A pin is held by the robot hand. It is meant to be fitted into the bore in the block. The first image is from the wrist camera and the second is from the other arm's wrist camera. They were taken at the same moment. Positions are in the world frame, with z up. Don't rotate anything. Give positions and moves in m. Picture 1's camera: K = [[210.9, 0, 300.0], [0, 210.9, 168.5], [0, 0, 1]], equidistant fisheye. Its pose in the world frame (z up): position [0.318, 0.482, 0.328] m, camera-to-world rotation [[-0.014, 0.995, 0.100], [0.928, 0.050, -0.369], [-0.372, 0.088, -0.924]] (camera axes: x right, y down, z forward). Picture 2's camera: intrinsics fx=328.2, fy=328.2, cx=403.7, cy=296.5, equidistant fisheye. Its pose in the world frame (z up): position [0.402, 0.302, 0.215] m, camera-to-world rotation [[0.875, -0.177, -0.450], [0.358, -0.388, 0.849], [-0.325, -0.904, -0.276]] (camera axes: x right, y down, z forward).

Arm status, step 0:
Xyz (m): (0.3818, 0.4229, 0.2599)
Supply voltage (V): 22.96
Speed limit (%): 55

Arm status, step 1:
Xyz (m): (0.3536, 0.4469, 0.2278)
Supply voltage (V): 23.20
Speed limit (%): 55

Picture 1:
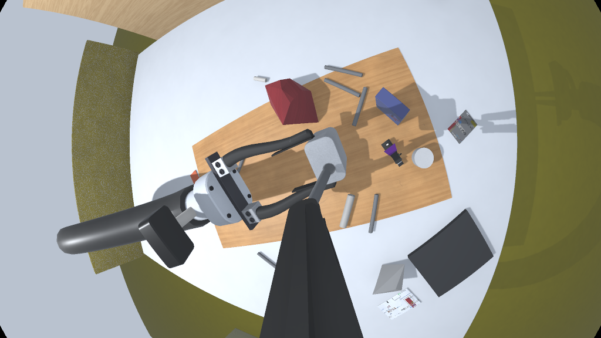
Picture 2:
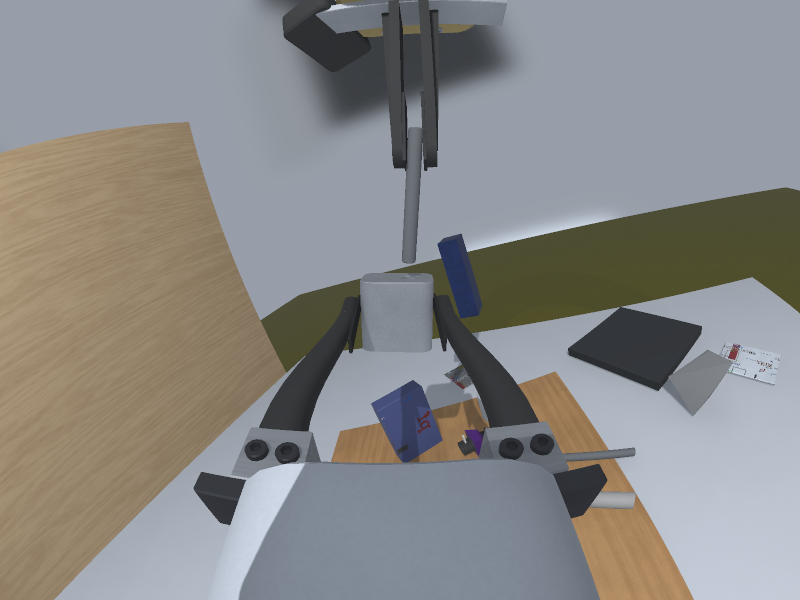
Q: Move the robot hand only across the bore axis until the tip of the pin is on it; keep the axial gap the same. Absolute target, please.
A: (0.3538, 0.4484, 0.2275)

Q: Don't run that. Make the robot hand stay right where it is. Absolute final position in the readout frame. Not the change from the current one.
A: (0.3536, 0.4469, 0.2278)

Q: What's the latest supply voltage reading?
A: 23.20 V

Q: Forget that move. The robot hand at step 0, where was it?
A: (0.3818, 0.4229, 0.2599)
